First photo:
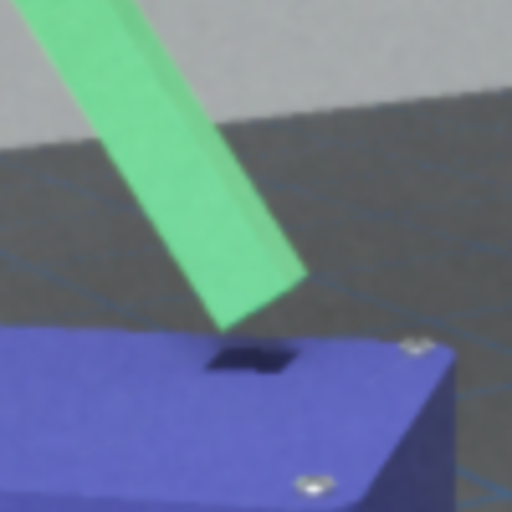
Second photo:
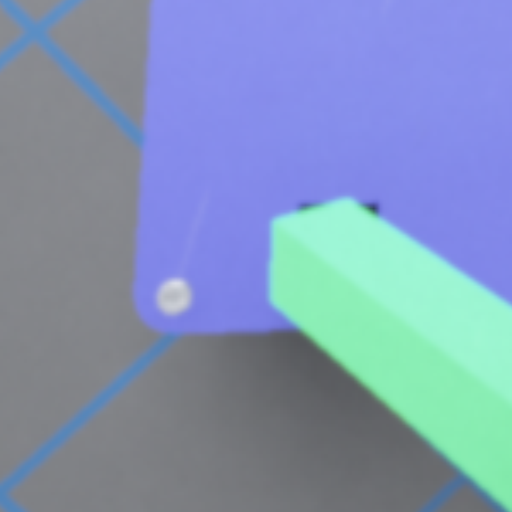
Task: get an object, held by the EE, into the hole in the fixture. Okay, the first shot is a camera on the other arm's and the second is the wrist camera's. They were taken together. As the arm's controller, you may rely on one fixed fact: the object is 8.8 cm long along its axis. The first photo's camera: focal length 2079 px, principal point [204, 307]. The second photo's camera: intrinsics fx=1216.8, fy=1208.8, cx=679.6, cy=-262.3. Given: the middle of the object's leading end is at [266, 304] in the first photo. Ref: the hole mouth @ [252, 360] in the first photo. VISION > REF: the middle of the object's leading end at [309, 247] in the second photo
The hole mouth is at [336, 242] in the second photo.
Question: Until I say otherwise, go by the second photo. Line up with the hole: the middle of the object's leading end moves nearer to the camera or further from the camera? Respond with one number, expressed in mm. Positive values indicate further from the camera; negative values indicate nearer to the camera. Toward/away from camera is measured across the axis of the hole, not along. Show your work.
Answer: The second photo: tip at [309, 247], hole at [336, 242]
The first photo: tip at [266, 304], hole at [252, 360]
Let g be the gap along the axis, d the offset away from the second photo's camera, and s the offset to the right in the second photo
s ≈ -3.6 mm
In the second photo it looks 1.1 mm out along the axis: 0.36 g + 0.93 d + 0.02 s = 1.1
In the first photo it looks 7.6 mm out along the axis: 0.96 g + 0.24 d + 0.12 s = 7.6
Solving: g = 8.9 mm, d = -2.2 mm
Answer: +2.2
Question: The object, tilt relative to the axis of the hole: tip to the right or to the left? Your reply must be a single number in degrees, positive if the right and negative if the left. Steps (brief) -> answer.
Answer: Tip at [309, 247]
30 mm back along its center line: [424, 335]
If it were straight, that would be at [280, 350]
The difference has a component of 138.3 px to the right
At about 8.64 px/mm, that's 138.3 / 8.64 = 16.0 mm
Its rear end leans asin(16.0 / 30) = 32° that way, so its tip points to the left
Answer: -32
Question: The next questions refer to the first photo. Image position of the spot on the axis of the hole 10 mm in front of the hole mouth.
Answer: [249, 290]
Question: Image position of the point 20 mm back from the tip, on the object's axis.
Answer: [188, 180]
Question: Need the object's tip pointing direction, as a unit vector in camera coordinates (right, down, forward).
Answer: [0.53, 0.84, 0.02]
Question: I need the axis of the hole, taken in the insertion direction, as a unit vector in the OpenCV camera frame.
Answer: [0.04, 0.97, 0.25]
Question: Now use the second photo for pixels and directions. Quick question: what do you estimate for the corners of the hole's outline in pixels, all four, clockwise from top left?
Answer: [298, 204], [379, 202], [374, 280], [293, 283]
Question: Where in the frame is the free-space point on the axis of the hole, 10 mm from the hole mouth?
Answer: [330, 270]
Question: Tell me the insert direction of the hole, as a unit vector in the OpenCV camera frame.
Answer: [-0.19, 0.02, 0.98]
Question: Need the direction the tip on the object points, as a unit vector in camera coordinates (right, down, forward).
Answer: [-0.68, -0.05, 0.73]
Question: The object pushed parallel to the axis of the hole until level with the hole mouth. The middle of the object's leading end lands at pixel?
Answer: [315, 224]
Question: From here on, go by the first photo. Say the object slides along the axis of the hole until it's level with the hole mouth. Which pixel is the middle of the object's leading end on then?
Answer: [268, 366]
